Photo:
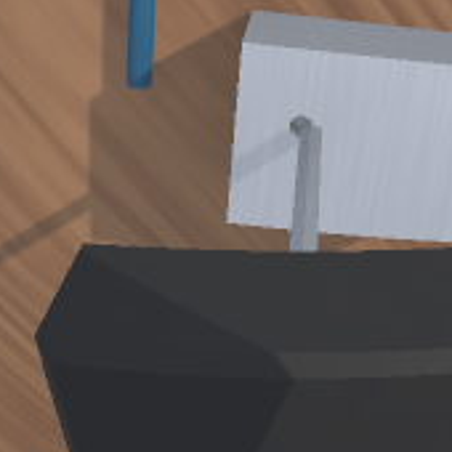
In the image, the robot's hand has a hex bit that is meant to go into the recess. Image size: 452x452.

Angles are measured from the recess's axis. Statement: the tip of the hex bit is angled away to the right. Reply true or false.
true

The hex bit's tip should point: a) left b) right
a

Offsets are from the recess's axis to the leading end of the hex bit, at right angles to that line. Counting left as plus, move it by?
2.1 mm

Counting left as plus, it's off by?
-2.1 mm

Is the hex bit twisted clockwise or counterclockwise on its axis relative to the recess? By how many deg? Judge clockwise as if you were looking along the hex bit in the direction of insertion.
Unclear from this view: somewhere between 14° clockwise and 14° counterclockwise. I'd look again from closer, or from another side.

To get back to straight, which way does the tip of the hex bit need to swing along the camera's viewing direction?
Away from the camera

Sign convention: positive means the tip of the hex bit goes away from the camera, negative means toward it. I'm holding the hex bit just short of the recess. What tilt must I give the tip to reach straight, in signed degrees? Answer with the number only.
10
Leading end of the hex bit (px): x=311, y=132
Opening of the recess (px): x=301, y=126
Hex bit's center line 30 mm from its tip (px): x=304, y=230
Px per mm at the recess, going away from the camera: 4.4
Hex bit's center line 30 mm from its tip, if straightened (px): x=312, y=205
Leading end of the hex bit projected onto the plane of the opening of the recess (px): x=310, y=127
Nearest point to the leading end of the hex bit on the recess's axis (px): x=301, y=132
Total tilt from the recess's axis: 10°
